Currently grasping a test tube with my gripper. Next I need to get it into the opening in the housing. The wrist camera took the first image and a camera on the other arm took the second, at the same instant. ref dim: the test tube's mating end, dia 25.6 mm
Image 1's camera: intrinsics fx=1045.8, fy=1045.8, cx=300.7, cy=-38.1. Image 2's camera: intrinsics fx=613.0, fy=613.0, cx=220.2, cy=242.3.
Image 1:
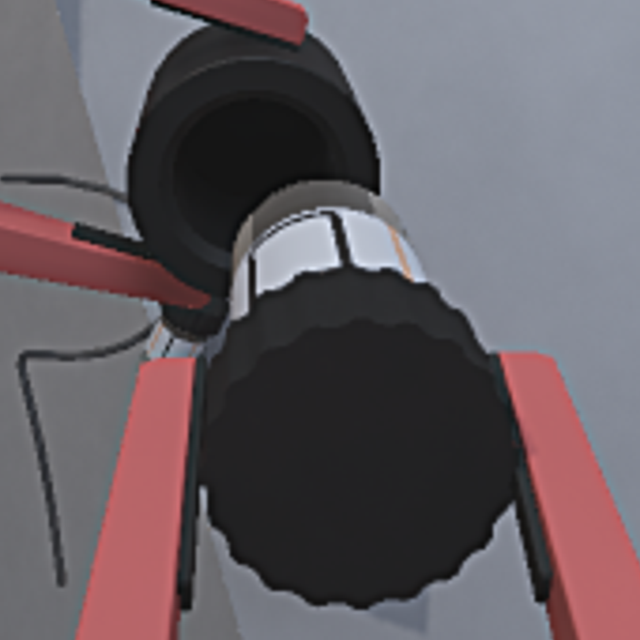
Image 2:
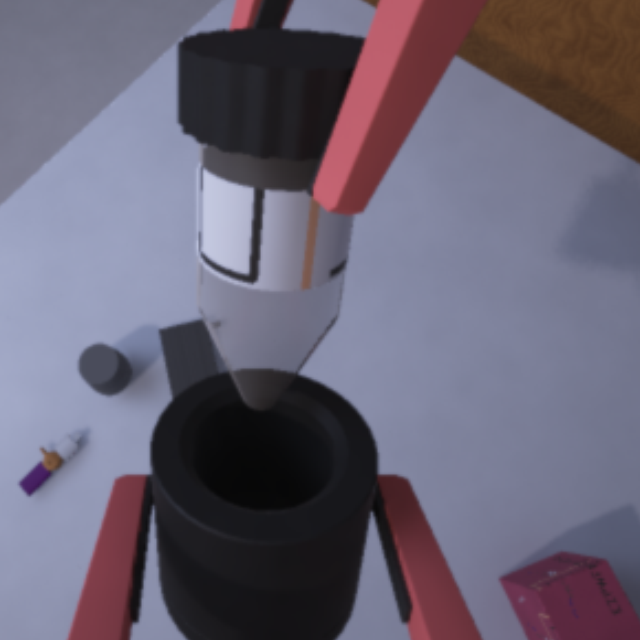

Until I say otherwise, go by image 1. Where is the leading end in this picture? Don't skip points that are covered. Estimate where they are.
(309, 202)

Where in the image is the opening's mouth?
(254, 182)

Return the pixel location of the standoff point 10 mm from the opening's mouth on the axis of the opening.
(255, 204)

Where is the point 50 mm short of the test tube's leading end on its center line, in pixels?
(343, 372)

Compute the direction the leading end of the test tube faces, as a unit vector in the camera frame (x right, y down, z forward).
[-0.07, -0.17, 0.98]

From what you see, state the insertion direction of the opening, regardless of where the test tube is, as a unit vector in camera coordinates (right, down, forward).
[-0.07, -0.13, 0.99]

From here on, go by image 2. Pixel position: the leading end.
(259, 398)

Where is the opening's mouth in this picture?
(263, 441)

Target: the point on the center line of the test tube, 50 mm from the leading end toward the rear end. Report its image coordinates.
(279, 157)

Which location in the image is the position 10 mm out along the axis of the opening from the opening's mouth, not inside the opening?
(265, 399)

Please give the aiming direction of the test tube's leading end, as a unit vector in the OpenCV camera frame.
[-0.03, 0.88, 0.47]

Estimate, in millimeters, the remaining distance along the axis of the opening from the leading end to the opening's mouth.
1.6 mm

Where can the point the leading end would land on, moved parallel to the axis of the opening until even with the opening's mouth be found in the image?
(259, 404)

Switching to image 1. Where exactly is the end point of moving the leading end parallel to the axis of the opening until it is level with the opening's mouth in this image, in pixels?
(309, 198)

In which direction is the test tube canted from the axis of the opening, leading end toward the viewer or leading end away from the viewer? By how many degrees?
toward, 2°

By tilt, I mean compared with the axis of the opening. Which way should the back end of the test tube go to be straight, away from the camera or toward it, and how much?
Toward the camera, 2 degrees.

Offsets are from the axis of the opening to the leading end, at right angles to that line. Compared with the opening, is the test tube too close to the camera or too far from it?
Too far

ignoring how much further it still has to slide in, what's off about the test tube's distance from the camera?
it's too far
